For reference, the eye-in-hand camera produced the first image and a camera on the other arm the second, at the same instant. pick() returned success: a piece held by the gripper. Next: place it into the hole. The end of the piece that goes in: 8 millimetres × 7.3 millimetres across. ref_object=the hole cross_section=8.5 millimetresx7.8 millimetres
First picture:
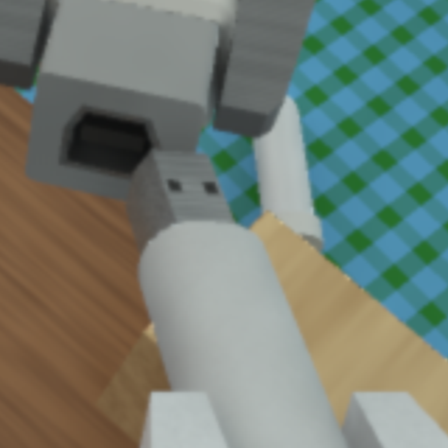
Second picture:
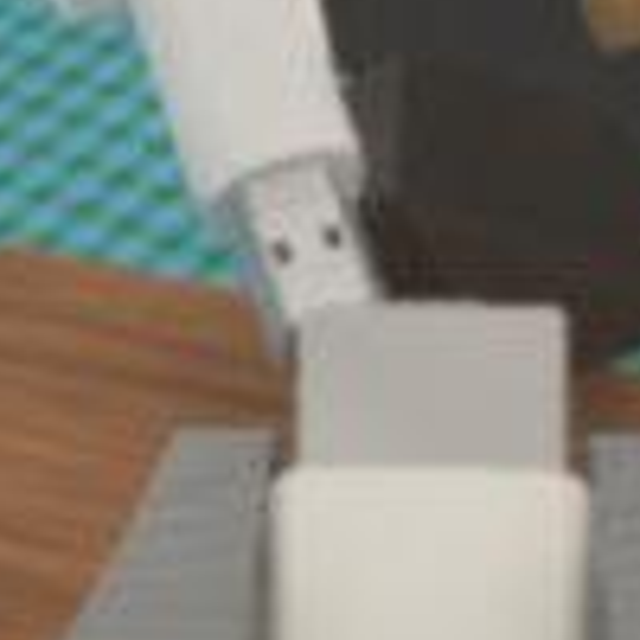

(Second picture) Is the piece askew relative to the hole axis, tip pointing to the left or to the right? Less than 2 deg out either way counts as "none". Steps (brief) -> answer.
Tip at [336, 343]
20 mm back along its center line: [252, 106]
If it were straight, that would be at [346, 123]
The difference has a component of 93.0 px to the left
At about 14.25 px/mm, that's 93.0 / 14.25 = 6.5 mm
Its rear end leans asin(6.5 / 20) = 19° that way, so its tip points to the right
So: right
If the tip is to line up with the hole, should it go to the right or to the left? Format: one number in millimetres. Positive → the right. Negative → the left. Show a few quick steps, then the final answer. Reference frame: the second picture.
Tip at [336, 343], hole at [432, 384]
Gap along the axis ≈ 3.2 mm
Pushed straight in, it lands at [334, 381]
Its miss has a component of 98.3 px to the left
Scale that way ≈ 15.15 px/mm
Offset = 98.3 / 15.15 = 6.5 mm
So: 6.5
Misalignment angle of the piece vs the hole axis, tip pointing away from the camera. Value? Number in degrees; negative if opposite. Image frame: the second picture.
8
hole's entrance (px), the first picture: [110, 143]
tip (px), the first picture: [170, 178]
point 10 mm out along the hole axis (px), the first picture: [94, 213]
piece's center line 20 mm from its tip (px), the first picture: [221, 322]
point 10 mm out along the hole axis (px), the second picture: [435, 268]
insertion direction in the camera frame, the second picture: [-0.03, 0.84, -0.54]
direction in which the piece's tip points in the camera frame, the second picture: [0.30, 0.87, -0.39]
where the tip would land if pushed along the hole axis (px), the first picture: [174, 156]
